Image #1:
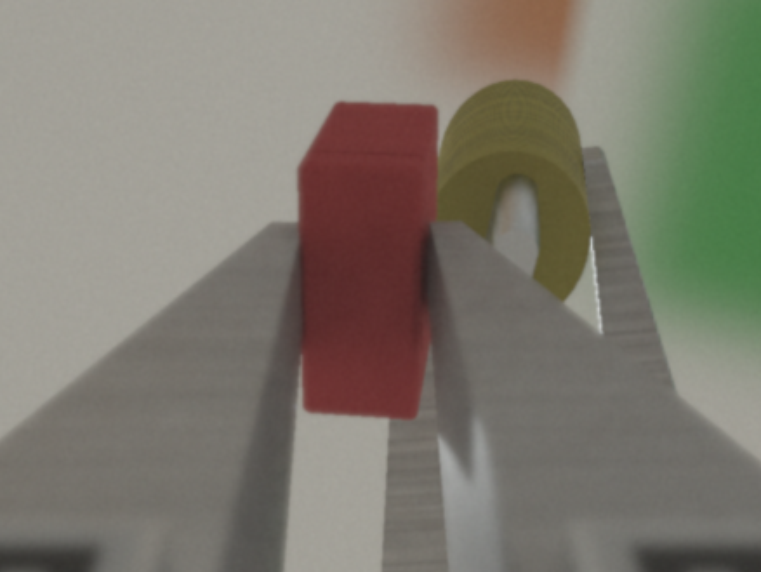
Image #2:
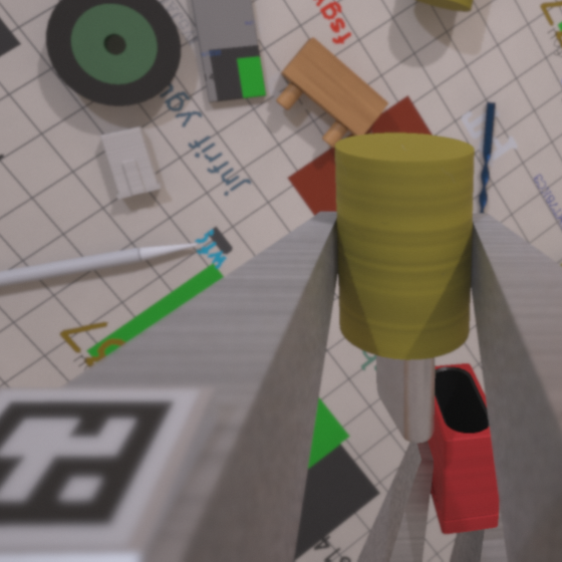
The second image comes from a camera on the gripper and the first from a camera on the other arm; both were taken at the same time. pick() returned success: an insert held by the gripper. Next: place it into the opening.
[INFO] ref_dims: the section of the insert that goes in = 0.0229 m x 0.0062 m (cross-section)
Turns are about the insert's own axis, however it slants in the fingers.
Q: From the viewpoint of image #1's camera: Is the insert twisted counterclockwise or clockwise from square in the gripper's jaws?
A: Clockwise
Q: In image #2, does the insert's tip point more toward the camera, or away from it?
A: Away
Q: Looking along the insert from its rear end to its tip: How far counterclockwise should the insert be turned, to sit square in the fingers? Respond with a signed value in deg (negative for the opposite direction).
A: -19.1
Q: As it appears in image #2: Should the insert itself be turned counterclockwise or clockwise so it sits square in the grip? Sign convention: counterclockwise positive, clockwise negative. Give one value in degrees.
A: -19.1
